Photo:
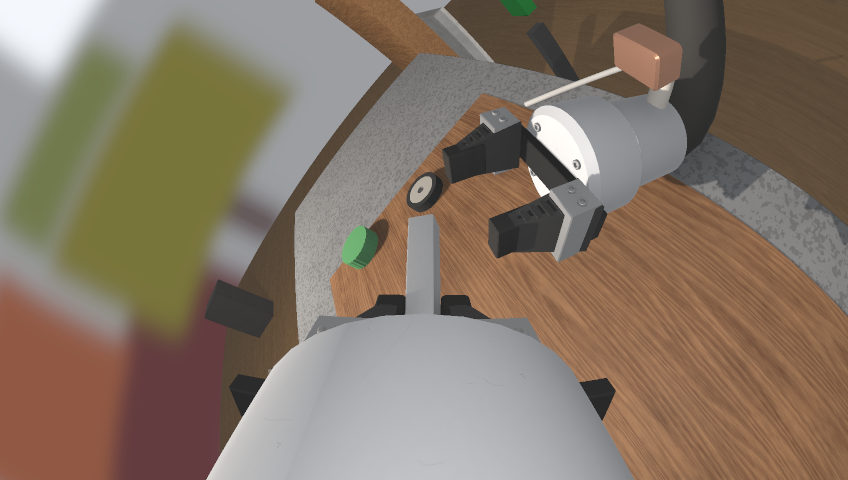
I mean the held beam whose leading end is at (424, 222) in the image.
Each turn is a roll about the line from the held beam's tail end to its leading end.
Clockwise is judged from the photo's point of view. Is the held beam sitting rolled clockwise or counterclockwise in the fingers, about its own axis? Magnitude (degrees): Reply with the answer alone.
17° counterclockwise
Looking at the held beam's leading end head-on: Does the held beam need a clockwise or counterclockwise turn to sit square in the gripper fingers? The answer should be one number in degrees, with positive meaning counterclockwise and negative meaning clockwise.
17
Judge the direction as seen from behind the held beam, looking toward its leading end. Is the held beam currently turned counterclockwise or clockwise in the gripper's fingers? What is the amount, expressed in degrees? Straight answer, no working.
17° counterclockwise
